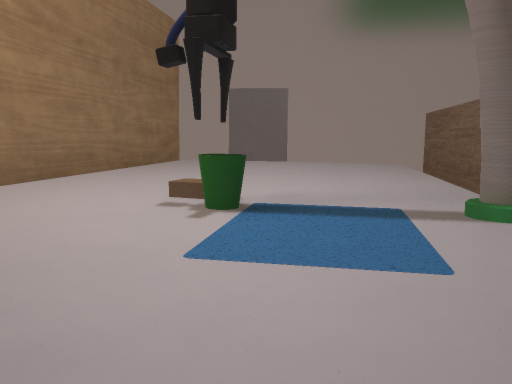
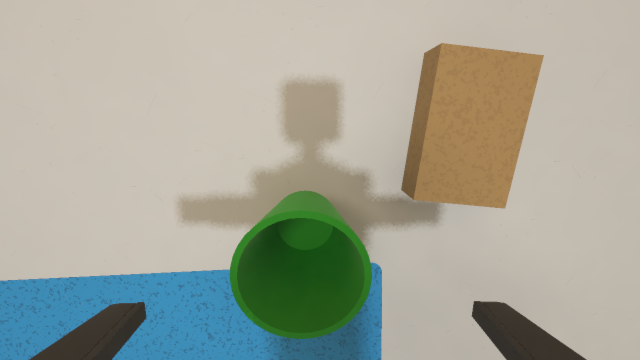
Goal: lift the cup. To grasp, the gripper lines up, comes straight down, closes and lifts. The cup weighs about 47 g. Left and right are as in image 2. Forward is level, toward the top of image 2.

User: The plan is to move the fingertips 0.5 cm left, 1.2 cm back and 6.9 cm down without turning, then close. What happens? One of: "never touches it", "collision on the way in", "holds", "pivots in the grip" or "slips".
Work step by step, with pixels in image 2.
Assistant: Open fingertips: (212, 245) and (393, 245)
Their height above the table: 5.3 cm
Way in: clear.
The fingers overlap it by 2.2 cm from their tips.
Width at the pads: 6.6 cm
Once gripped, the pads press on it head-on.
Weight: about 47 g
Center of mass: (303, 242), 0.6 cm horizontally from the middle of where it's gripped
The pads can hold that.
Answer: holds

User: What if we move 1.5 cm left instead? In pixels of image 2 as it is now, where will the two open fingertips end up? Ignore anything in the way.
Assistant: (94, 310) and (422, 308)

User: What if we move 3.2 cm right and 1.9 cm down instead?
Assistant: (262, 274) and (528, 274)

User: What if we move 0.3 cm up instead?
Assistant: (139, 317) and (477, 315)
